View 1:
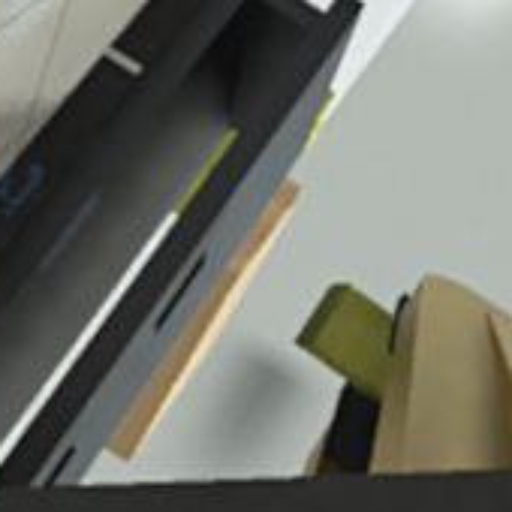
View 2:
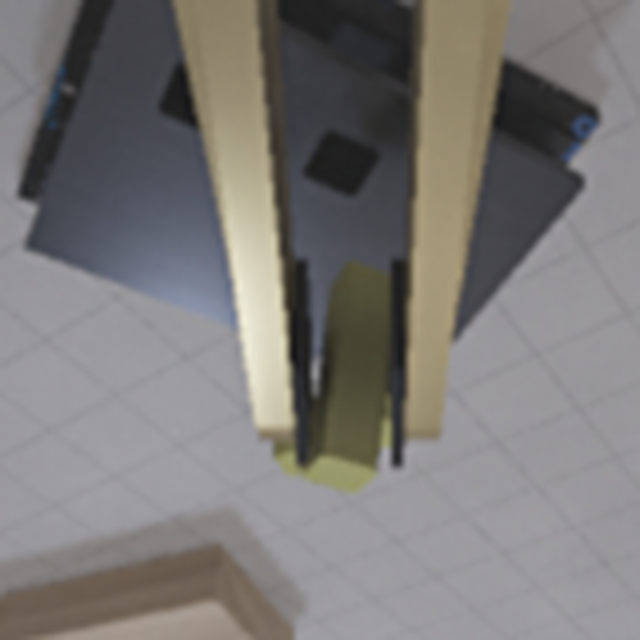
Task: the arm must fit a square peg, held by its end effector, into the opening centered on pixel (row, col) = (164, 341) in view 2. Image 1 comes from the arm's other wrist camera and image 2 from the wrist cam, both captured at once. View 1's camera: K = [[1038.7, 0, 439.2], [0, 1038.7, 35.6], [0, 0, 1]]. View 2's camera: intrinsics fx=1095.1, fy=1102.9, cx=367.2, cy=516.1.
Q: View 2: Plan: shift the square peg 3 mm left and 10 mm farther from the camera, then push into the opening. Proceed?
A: Not yet. That move goes the wrong way. Swing the square peg's rear end 6° right and 11° closer to the camera, pivoting on its tip. Turn it 5° clockwise, as seen from its rear end. Move the square peg 3 mm left and 10 mm closer to the camera. Then slide it straight in.
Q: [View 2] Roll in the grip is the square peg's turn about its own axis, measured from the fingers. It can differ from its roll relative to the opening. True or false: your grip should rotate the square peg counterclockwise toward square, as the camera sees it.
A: True
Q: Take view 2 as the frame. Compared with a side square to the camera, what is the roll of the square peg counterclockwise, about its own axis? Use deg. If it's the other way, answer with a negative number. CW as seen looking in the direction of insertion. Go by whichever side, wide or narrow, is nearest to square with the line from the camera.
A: -18
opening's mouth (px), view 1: (180, 292)
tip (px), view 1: (321, 313)
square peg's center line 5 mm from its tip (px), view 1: (354, 337)
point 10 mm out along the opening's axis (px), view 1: (256, 340)
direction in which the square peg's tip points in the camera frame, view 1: [-0.77, -0.62, -0.18]
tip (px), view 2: (364, 284)
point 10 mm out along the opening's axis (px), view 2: (340, 207)
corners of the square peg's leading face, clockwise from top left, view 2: (348, 259), (401, 277), (379, 307), (327, 290)
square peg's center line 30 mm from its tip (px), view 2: (341, 459)
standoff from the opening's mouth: 15 mm
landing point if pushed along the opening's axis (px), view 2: (363, 219)
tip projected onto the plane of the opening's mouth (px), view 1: (217, 247)
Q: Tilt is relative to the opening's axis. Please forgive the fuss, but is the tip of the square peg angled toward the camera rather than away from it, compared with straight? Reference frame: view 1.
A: Yes
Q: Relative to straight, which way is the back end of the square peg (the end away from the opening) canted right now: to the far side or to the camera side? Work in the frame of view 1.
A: Far side
